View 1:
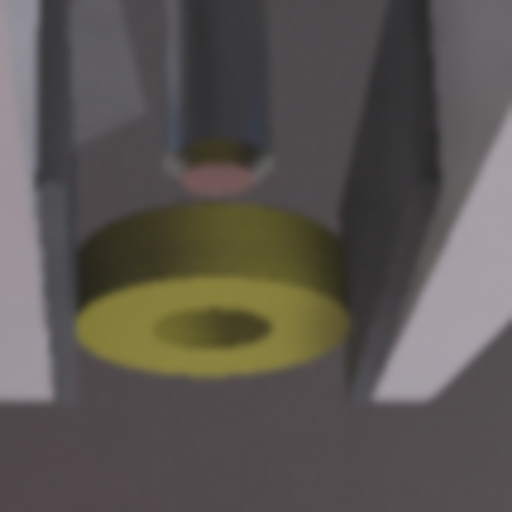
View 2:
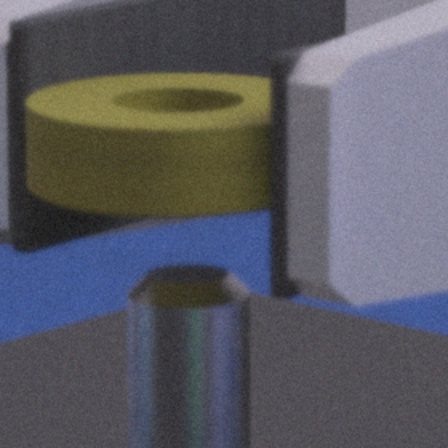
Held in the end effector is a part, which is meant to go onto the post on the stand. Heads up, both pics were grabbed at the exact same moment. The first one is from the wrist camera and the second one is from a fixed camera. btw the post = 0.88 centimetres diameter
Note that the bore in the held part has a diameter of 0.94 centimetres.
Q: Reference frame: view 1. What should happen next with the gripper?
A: Shift the part 0.7 mm right. Then guide it straight on.
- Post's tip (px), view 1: (217, 179)
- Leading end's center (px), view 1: (211, 255)
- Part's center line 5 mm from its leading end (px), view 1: (212, 314)
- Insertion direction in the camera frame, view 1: [0.00, -0.93, 0.38]
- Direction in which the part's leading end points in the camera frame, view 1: [0.00, -0.93, 0.38]
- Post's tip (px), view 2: (188, 273)
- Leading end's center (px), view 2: (178, 185)
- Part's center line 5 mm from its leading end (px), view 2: (178, 116)
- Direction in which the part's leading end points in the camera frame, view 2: [-0.02, 0.98, 0.18]
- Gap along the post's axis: 6.4 mm
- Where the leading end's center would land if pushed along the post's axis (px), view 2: (178, 273)
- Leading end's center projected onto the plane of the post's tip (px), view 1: (209, 181)
